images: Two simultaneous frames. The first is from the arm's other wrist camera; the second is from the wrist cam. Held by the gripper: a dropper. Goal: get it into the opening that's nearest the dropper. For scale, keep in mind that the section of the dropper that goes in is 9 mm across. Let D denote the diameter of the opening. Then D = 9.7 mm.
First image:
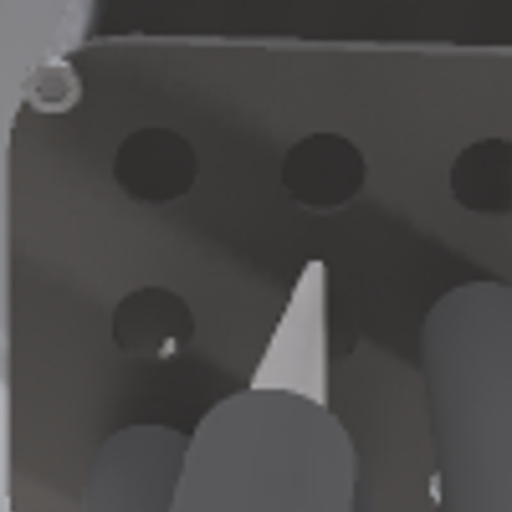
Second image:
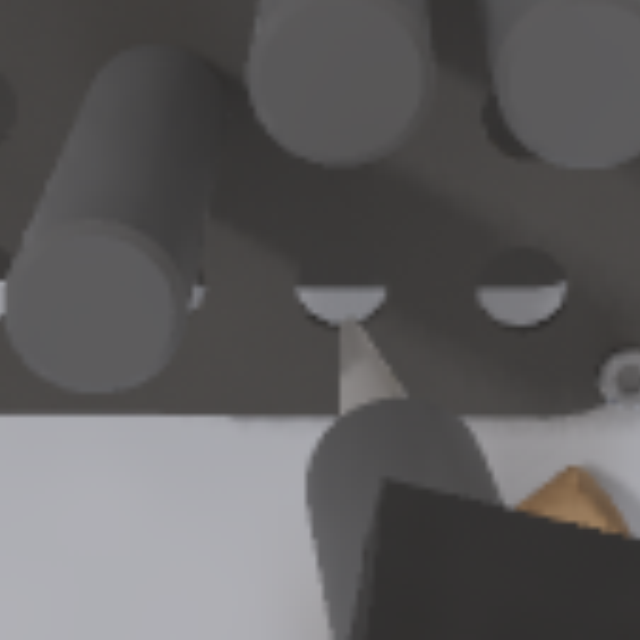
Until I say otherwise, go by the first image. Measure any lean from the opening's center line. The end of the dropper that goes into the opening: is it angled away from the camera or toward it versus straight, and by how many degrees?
Toward the camera, 3°
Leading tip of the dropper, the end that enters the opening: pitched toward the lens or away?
Toward the lens
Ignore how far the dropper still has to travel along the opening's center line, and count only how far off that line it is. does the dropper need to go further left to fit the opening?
no
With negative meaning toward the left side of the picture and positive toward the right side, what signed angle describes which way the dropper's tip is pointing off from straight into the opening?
+5°
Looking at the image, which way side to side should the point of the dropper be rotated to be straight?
Left
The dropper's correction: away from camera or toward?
Toward the camera.
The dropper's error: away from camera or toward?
Away from the camera.
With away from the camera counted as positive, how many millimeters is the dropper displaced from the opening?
3.6 mm
